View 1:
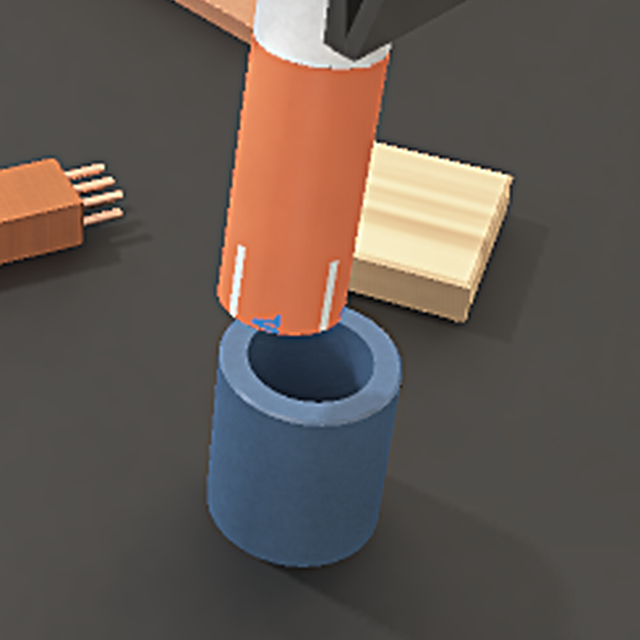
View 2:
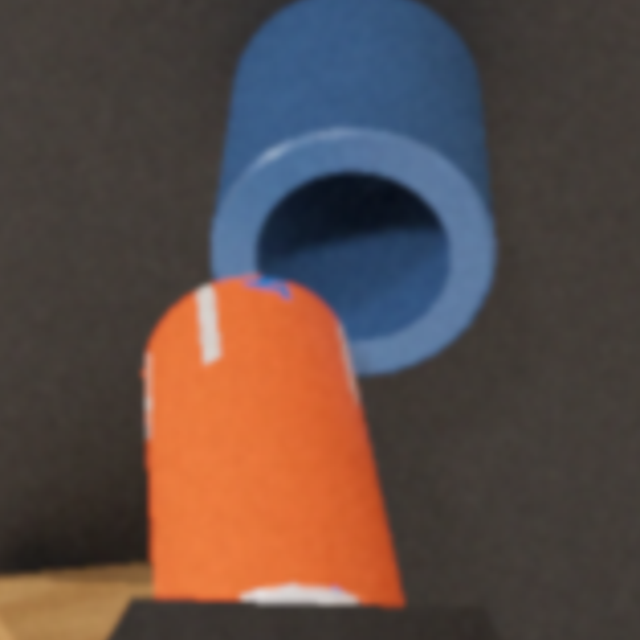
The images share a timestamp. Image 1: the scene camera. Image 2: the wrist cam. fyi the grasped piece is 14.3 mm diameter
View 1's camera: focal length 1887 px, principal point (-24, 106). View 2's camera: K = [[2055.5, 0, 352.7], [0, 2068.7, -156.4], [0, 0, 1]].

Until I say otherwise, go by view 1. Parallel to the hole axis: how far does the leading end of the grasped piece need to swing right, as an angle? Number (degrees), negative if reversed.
2

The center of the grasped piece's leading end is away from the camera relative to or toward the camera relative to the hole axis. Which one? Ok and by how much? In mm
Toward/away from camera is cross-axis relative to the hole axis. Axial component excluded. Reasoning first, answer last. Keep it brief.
View 1: leading end at (280, 301), hole at (310, 357)
View 2: leading end at (247, 365), hole at (352, 257)
Let g be the gap along the axis, d the offset away from view 1's camera, and s the offset to the right in view 1
s ≈ -4.2 mm
In view 1 it looks 5.9 mm out along the axis: 0.73 g + 0.69 d + 0.01 s = 5.9
In view 2 it looks 7.6 mm out along the axis: 0.53 g - 0.52 d + 0.67 s = 7.6
Solving: g = 13.8 mm, d = -6.0 mm
Final answer: 6.0 mm toward

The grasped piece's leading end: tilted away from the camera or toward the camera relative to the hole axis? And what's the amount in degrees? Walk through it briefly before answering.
Leading end at (280, 301)
30 mm back along its center line: (316, 67)
If it were straight, that would be at (304, 87)
The difference has a component of 23.0 px away from the camera
At about 5.44 px/mm, that's 23.0 / 5.44 = 4.2 mm
Its back end leans asin(4.2 / 30) = 8° that way, so its leading end points toward the camera
Final answer: 8° toward

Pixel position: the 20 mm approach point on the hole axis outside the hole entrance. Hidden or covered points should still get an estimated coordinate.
(326, 230)

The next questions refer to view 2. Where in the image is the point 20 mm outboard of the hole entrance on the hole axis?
(348, 420)

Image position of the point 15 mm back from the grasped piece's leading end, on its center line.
(264, 493)

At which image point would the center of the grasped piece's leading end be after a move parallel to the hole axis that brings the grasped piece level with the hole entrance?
(258, 258)

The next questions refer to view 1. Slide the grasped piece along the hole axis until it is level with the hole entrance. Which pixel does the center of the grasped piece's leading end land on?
(271, 387)
